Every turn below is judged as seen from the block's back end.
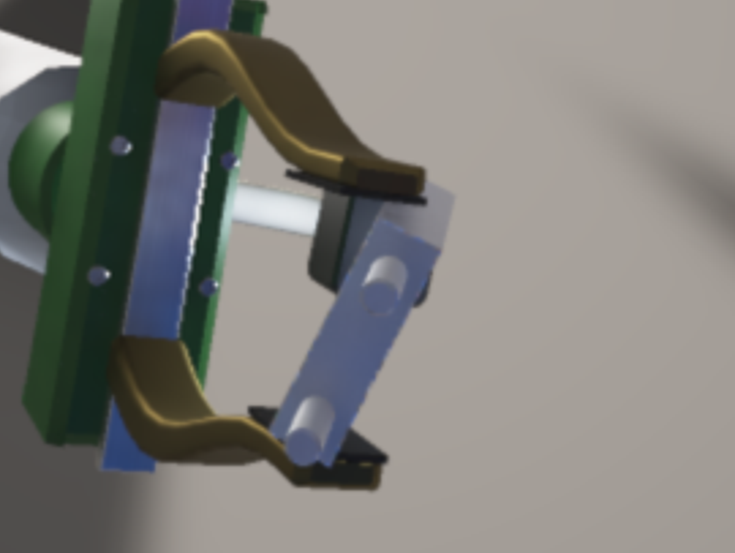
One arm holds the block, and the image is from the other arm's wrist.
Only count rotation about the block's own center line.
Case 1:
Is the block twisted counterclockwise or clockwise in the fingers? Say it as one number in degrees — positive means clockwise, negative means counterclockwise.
-19
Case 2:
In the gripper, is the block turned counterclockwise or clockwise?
Counterclockwise
